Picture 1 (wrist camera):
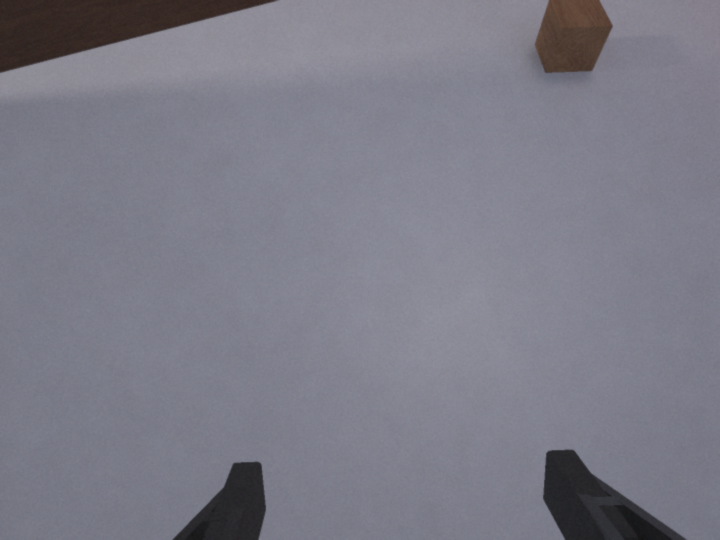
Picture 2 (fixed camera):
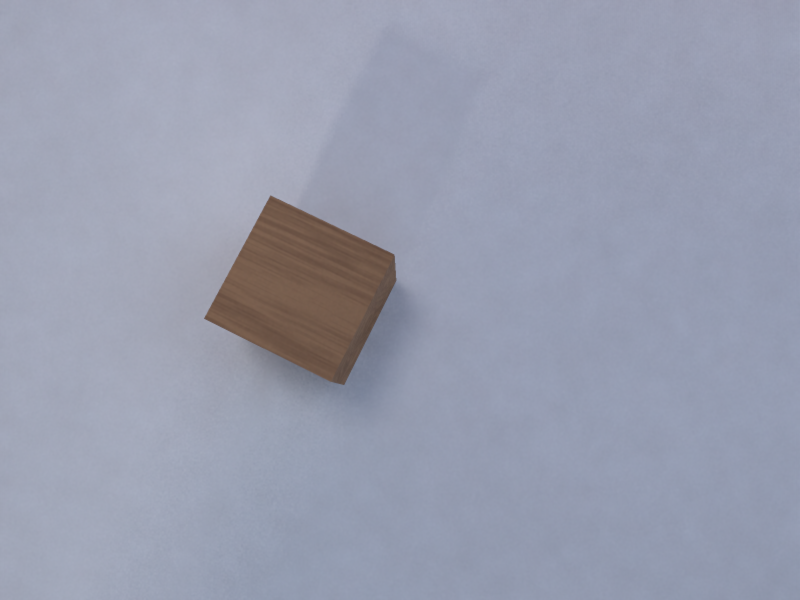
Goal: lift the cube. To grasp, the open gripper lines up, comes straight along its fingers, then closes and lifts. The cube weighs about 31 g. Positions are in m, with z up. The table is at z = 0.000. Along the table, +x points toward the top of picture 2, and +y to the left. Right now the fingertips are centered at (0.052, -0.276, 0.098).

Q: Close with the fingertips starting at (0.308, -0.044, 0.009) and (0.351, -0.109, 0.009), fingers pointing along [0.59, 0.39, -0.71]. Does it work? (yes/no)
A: no
